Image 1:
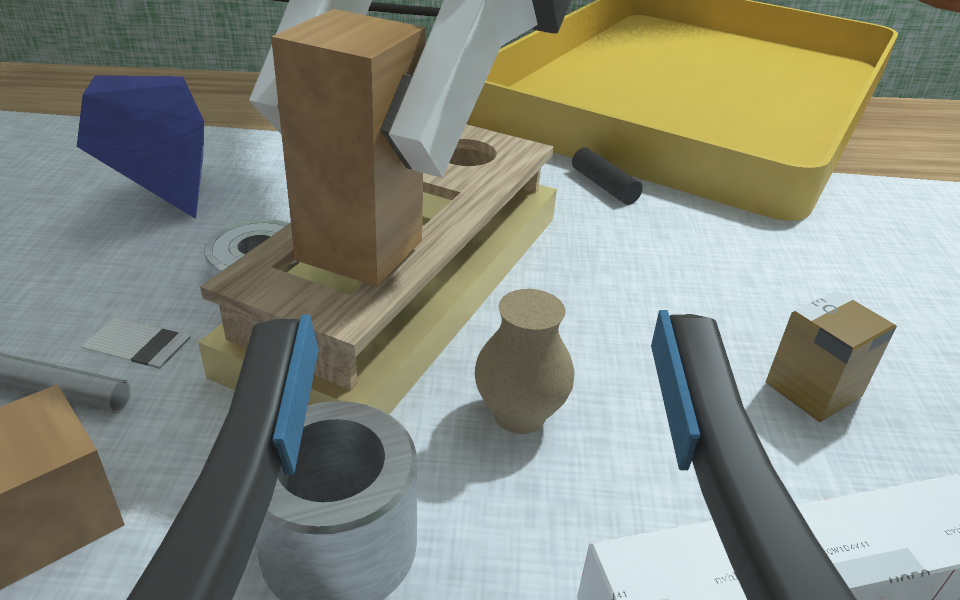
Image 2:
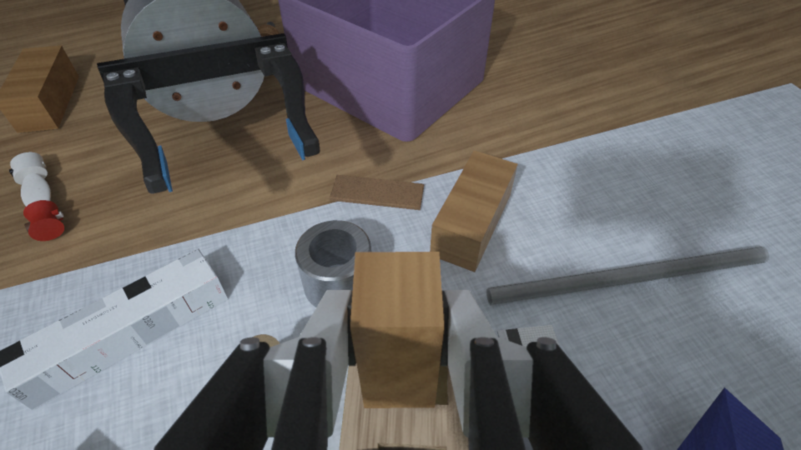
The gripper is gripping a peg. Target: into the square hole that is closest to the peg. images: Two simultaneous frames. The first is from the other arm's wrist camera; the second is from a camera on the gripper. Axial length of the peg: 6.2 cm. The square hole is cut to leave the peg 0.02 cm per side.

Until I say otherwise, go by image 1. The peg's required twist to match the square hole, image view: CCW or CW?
CW

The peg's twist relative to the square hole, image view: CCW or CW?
CCW

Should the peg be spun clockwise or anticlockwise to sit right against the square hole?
clockwise

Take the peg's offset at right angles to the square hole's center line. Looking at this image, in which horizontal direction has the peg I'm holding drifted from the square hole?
To the right.

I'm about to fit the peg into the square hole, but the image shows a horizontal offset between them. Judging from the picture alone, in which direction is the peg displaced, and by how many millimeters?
Right, 7 mm.

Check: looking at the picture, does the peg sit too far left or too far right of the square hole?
Too far right
